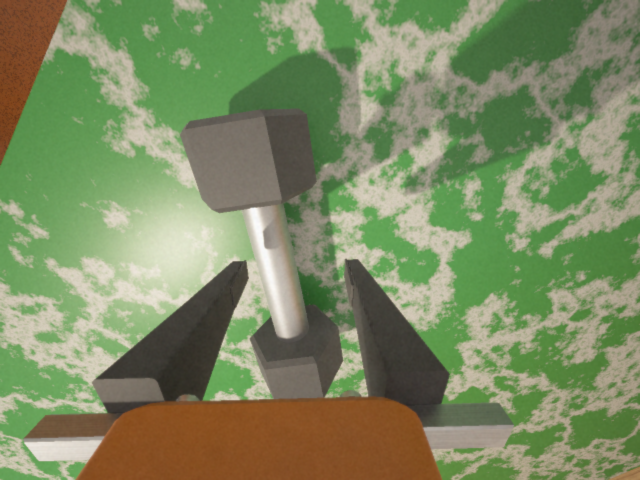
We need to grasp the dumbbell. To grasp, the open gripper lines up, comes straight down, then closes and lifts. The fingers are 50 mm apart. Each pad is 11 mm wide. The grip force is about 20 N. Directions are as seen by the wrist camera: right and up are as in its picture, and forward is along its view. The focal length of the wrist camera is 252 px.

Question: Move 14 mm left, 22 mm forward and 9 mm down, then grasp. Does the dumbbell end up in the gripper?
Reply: No.
